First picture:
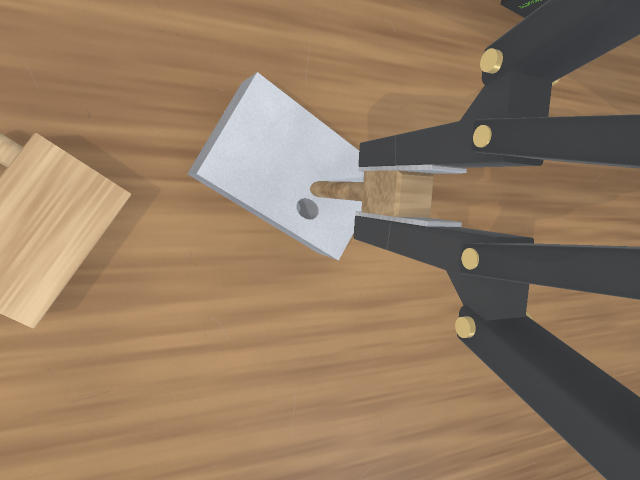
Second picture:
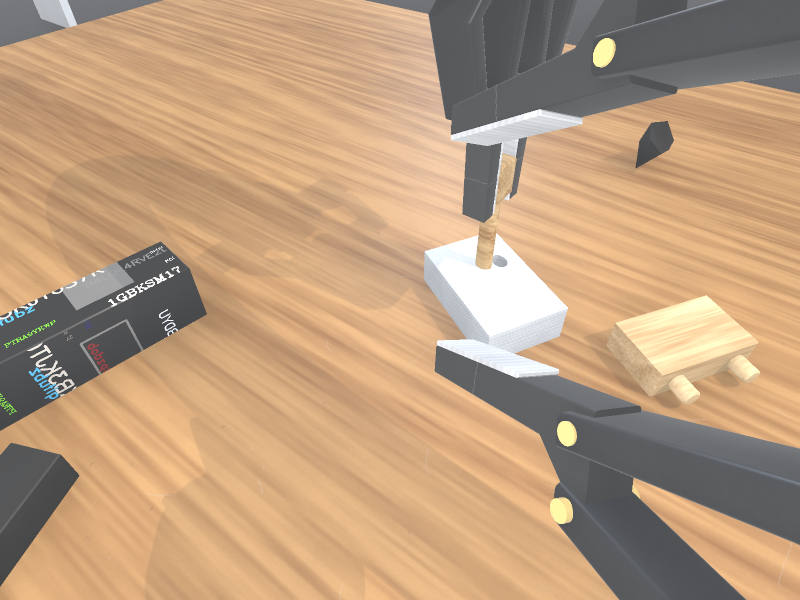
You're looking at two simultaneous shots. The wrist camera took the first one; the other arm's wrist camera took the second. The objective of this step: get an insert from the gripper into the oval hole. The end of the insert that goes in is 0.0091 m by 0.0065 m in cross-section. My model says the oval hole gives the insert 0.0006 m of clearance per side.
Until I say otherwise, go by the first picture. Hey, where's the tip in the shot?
[320, 189]
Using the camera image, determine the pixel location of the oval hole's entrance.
[307, 208]
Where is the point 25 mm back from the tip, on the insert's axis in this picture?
[350, 191]
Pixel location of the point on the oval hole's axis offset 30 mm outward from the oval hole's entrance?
[343, 214]
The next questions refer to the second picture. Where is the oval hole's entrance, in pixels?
[499, 260]
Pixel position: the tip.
[483, 265]
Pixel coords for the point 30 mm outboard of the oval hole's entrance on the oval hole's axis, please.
[506, 213]
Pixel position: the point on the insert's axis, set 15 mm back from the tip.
[486, 242]
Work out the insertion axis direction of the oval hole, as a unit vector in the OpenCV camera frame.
[0.01, 0.71, 0.70]
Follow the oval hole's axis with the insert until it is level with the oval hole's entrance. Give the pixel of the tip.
[483, 265]
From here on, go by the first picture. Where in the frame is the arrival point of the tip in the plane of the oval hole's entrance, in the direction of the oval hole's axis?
[320, 189]
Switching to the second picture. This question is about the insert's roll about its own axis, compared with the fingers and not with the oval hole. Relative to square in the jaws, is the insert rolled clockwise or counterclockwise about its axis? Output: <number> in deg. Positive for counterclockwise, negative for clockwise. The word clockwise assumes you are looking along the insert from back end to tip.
0
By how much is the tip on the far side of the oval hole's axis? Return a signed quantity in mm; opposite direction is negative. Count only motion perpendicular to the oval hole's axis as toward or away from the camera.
-5.3
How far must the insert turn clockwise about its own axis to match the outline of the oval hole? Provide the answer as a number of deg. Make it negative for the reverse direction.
+28
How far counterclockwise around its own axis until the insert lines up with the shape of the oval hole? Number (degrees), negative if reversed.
-28
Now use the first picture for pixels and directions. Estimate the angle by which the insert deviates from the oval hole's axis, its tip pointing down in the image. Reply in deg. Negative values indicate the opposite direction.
0
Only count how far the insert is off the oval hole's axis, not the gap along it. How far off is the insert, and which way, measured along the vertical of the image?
8.4 mm toward the top
